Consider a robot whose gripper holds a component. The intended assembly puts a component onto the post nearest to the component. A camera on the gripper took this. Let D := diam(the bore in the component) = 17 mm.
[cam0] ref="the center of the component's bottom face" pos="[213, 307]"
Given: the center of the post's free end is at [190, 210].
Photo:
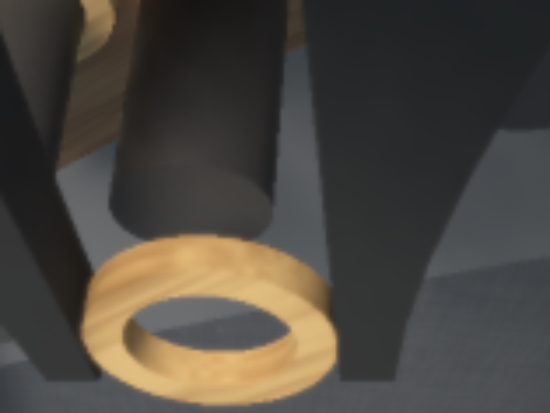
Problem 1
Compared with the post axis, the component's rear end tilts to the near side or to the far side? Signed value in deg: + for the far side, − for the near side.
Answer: -5
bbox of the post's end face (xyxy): [109, 163, 273, 251]
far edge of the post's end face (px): [187, 251]
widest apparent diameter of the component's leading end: 251 px
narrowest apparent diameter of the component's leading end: 135 px
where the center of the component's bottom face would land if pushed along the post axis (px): [220, 221]
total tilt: 5°
